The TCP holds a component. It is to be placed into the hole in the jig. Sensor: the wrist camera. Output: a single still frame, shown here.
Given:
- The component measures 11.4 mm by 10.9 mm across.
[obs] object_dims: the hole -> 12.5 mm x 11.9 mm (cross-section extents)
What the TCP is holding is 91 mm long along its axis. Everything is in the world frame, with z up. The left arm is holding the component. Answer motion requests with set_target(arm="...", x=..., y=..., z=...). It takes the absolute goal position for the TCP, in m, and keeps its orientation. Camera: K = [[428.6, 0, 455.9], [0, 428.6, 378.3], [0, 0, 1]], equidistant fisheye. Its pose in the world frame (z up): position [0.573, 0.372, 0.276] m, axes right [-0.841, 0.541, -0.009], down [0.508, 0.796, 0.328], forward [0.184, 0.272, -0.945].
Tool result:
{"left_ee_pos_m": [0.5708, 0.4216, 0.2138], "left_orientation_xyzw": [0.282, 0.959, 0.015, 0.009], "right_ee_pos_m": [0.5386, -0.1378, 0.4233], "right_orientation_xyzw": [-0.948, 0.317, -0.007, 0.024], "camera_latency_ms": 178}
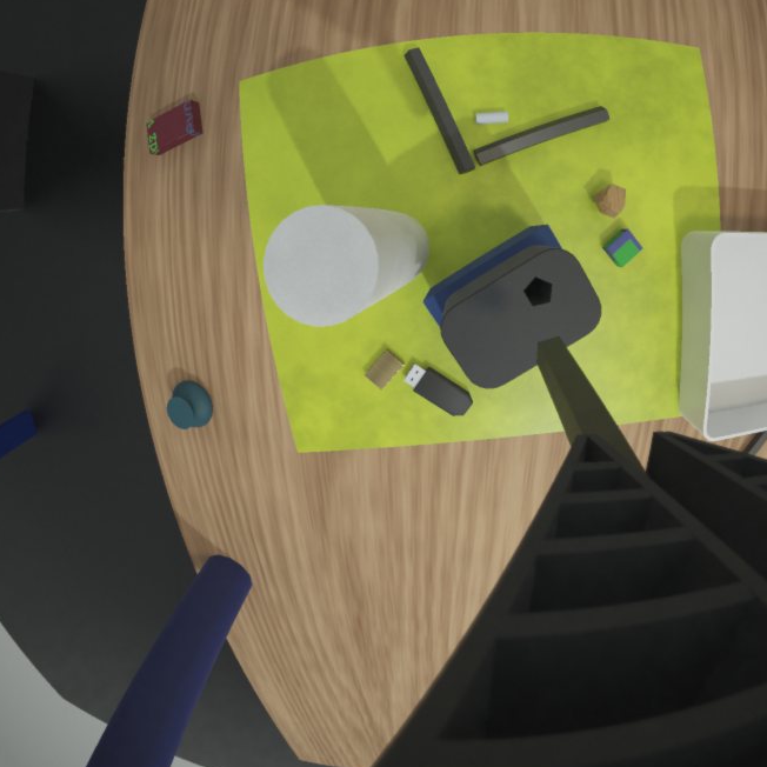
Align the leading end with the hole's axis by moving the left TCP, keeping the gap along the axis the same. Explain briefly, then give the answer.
Now at [0.5708, 0.4216, 0.2138]
Move by [-0.0099, -0.0097, 0.0000]
x: 0.5708 - 0.0099 = 0.5609
y: 0.4216 - 0.0097 = 0.4119
z: 0.2138 + 0.0000 = 0.2138
=> set_target(arm="left", x=0.5609, y=0.4119, z=0.2138)
